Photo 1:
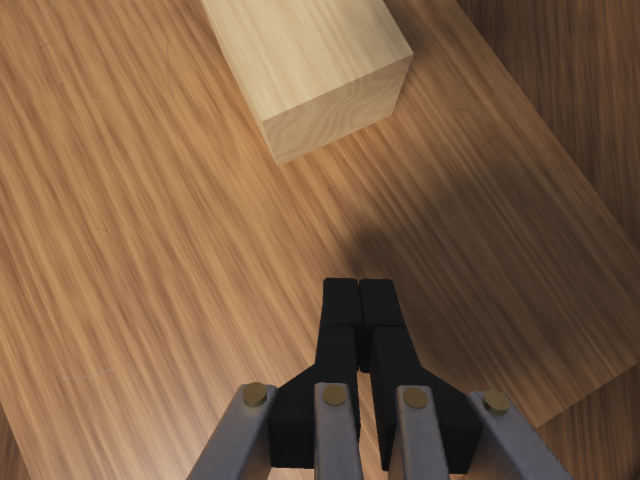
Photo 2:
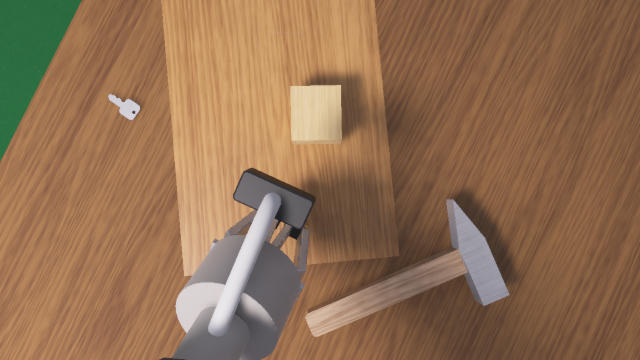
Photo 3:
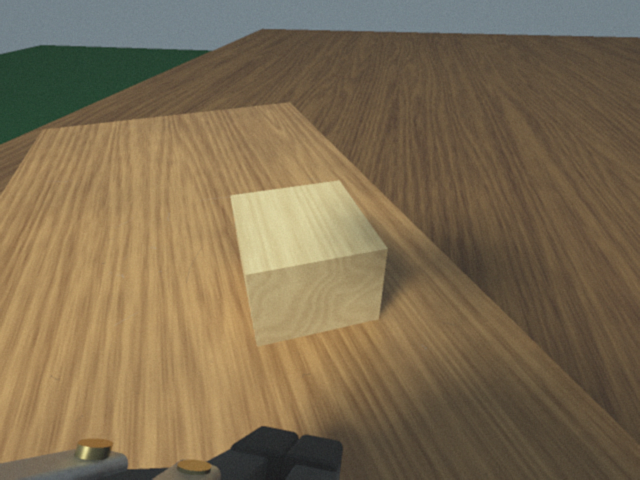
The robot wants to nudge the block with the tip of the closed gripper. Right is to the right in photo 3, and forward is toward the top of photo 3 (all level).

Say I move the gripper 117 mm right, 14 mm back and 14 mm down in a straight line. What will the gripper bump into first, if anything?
Nothing
